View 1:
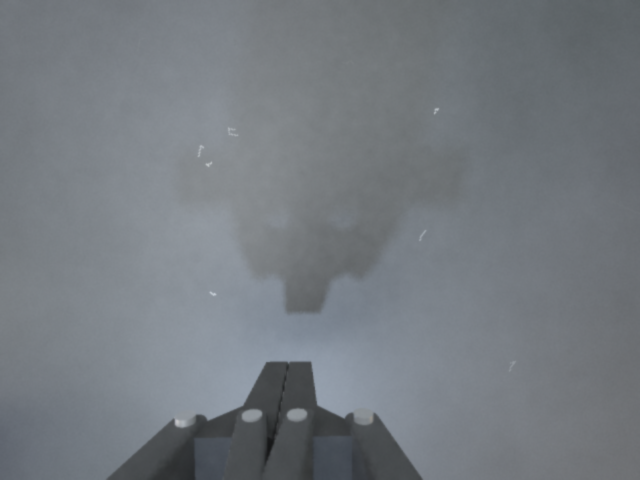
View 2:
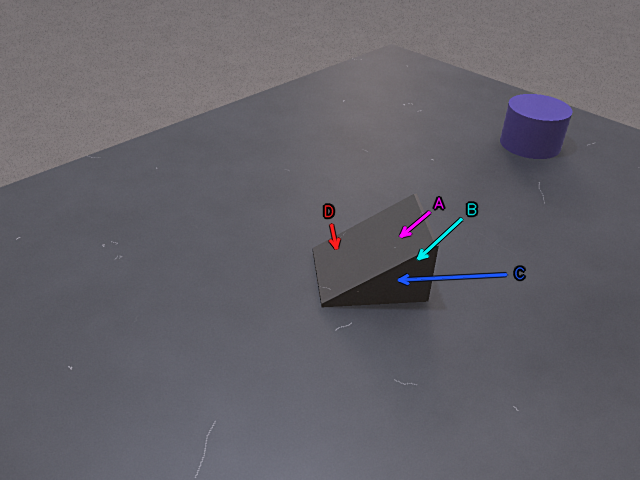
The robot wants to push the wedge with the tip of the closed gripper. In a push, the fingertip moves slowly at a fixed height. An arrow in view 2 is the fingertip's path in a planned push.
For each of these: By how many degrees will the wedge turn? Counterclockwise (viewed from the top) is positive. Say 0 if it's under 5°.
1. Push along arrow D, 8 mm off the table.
19
